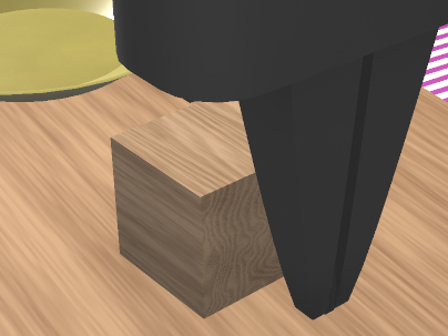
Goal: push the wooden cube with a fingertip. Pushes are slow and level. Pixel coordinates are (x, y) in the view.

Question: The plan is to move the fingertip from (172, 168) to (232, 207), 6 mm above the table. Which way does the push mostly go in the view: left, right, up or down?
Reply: right

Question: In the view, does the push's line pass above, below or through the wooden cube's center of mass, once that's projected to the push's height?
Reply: Above it

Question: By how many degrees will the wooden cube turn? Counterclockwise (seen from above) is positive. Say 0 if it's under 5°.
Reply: -7
